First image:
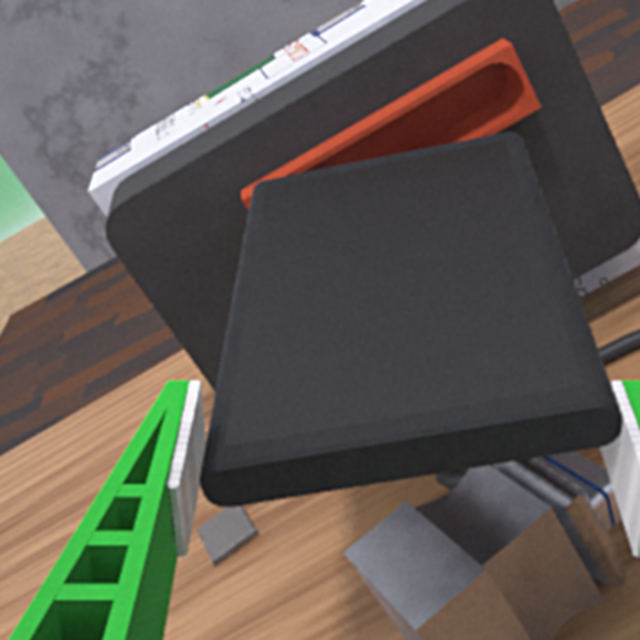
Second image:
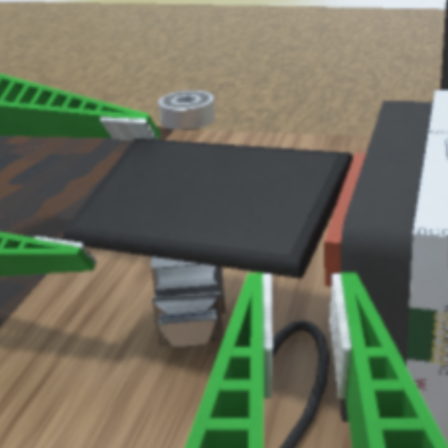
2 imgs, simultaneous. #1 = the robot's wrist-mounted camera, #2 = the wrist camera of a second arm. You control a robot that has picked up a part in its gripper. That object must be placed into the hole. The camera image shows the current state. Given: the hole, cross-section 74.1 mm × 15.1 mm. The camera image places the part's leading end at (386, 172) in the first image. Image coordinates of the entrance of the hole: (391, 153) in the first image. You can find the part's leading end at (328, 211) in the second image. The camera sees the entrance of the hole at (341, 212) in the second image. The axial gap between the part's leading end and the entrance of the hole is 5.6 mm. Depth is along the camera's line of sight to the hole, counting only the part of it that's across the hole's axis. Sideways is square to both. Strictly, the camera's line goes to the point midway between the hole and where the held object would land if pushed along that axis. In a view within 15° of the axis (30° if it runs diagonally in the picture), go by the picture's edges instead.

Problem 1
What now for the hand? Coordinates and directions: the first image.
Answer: Swing the part's back end 10° to the right and 3° toward the viewer, pivoting on its leading end. Roll it 16° anticlockwise, as seen from its back end. Move the part 3 mm to the right. Then slide it straight in.
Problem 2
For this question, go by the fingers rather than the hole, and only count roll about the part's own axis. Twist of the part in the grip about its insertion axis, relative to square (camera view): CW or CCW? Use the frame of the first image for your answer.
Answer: CCW
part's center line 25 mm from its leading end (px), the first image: (390, 218)
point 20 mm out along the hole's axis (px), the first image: (405, 176)
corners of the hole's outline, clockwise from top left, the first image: (250, 202), (508, 52), (532, 105), (281, 249)
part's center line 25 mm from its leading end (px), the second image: (271, 205)
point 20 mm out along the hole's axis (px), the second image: (291, 209)
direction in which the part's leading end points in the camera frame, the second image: [0.90, 0.11, -0.42]
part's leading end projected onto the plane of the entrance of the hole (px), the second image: (343, 212)
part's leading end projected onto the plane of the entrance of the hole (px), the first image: (383, 166)
